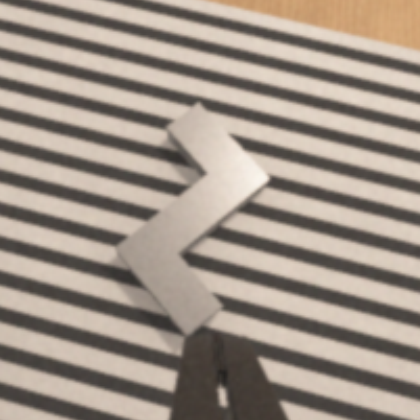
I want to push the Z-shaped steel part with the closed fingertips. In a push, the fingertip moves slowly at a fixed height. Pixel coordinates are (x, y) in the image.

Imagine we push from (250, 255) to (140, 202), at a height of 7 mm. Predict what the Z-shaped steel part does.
It slides, and turns clockwise by about 35° (seen from above).
